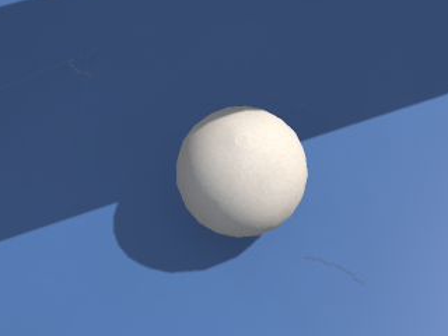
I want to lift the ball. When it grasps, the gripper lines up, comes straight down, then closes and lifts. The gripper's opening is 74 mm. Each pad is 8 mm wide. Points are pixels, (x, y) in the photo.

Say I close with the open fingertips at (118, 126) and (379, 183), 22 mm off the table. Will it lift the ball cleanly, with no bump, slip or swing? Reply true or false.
true
